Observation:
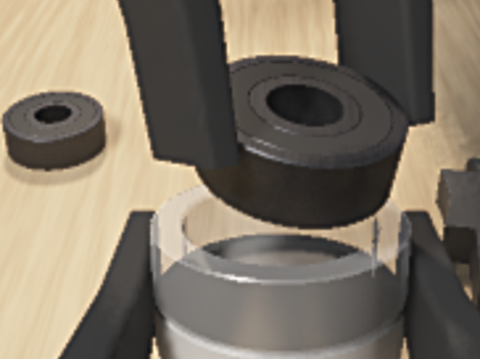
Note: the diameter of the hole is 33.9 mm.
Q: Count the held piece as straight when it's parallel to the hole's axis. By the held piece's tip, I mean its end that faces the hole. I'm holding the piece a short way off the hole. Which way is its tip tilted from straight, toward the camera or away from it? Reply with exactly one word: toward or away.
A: away
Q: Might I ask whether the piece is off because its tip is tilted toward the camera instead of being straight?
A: No
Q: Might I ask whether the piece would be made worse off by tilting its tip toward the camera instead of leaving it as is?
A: No
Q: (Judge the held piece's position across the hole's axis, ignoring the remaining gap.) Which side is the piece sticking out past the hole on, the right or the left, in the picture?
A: right
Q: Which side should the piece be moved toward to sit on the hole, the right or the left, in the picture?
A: left
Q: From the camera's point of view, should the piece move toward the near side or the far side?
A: Toward the far side.
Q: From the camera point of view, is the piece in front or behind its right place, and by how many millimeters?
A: In front, 3.4 mm
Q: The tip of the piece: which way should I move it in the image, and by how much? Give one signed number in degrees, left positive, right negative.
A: -9°
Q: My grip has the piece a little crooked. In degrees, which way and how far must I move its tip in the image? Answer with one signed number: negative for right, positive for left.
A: -9°
